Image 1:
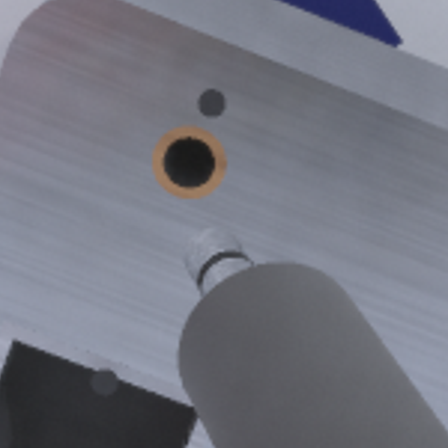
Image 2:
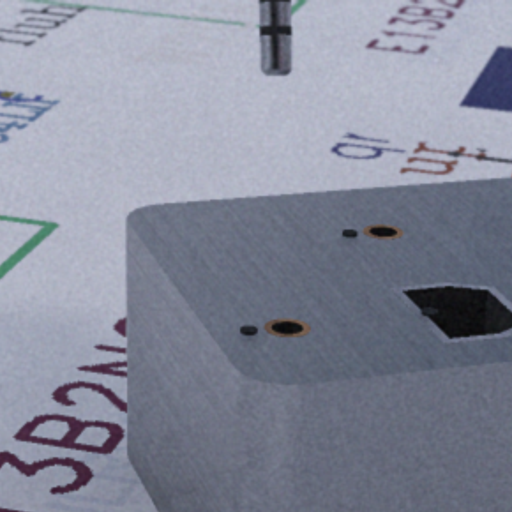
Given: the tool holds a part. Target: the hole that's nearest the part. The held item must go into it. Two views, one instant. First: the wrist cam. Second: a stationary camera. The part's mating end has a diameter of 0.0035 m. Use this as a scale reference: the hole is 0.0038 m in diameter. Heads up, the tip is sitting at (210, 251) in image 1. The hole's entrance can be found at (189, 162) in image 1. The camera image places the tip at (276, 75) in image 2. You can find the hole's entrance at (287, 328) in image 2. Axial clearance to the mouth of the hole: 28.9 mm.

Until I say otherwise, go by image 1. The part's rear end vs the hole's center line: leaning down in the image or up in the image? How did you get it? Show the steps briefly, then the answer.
Tip at (210, 251)
20 mm back along its center line: (300, 397)
If it were straight, that would be at (183, 338)
The difference has a component of 65.7 px down in the image
At about 18.64 px/mm, that's 65.7 / 18.64 = 3.5 mm
Its rear end leans asin(3.5 / 20) = 10° that way, so its tip points up in the image
Final answer: Down
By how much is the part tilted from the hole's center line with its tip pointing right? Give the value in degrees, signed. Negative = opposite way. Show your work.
Tip at (210, 251)
20 mm back along its center line: (300, 397)
If it were straight, that would be at (183, 338)
The difference has a component of 114.8 px right
At about 19.51 px/mm, that's 114.8 / 19.51 = 5.9 mm
Its rear end leans asin(5.9 / 20) = 17° that way, so its tip points left
Final answer: -17
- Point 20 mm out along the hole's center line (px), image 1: (165, 220)
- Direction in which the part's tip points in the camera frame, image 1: [-0.29, -0.45, 0.85]
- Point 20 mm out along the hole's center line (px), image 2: (294, 162)
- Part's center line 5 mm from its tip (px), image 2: (275, 28)
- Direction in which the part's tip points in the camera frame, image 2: [0.02, 0.99, 0.14]
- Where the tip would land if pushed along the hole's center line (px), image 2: (267, 318)
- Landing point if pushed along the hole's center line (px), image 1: (237, 162)
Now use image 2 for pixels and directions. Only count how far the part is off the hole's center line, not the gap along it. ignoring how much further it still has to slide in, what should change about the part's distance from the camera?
make it closer
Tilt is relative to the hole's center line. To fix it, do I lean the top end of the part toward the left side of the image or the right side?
Right side
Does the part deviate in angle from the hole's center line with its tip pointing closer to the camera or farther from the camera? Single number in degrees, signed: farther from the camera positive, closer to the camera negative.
-20
